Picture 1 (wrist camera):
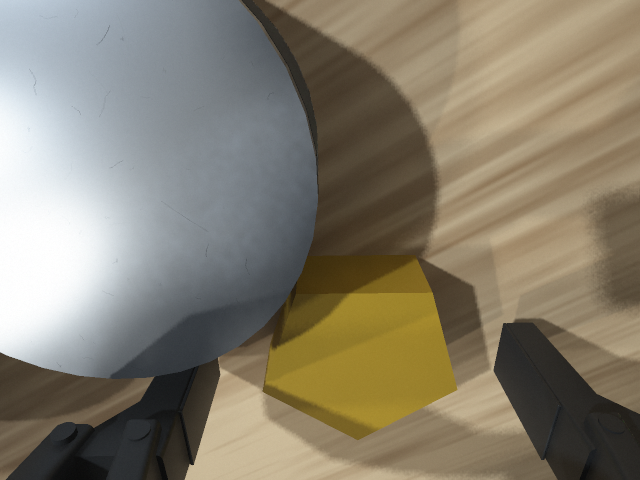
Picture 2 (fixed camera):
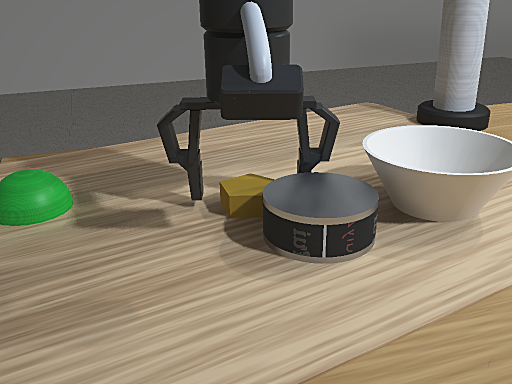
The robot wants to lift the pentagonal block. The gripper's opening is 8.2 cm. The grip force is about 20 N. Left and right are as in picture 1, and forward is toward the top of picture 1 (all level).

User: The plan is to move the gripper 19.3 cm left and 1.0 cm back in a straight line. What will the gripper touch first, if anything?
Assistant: The pentagonal block
